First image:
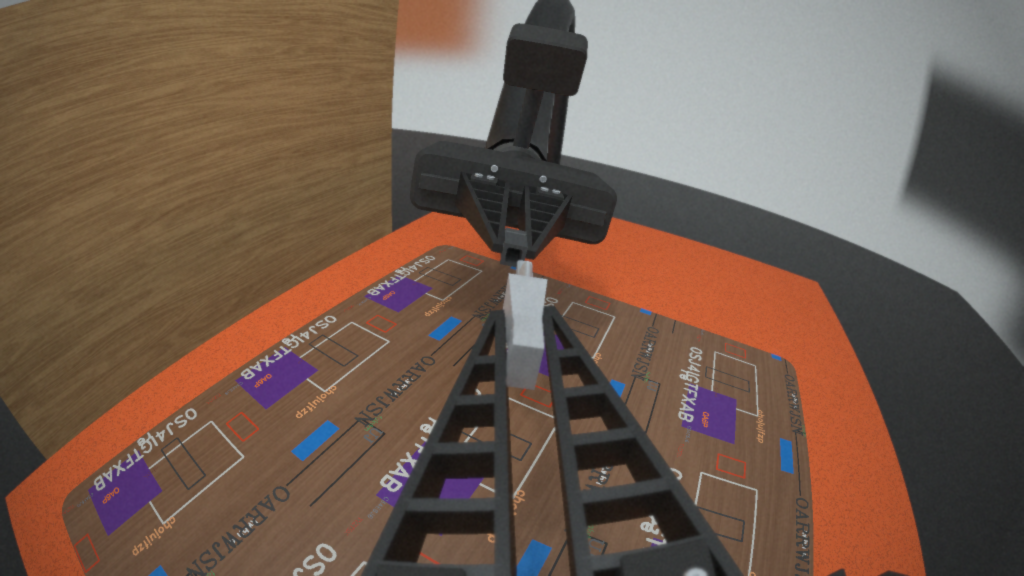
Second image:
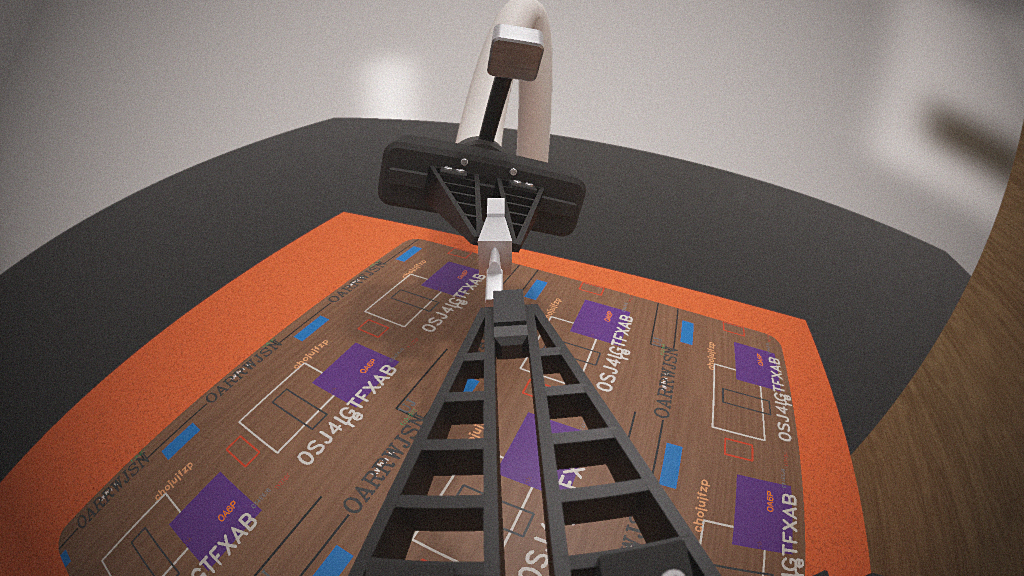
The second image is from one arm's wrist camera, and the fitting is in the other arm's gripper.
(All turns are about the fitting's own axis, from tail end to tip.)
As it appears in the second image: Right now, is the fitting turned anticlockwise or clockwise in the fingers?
anticlockwise

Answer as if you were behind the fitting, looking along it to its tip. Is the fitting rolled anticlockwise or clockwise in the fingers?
clockwise

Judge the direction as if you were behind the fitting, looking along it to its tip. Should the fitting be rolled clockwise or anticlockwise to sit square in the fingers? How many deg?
14° anticlockwise

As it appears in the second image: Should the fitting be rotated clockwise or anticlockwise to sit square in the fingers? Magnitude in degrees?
14° clockwise
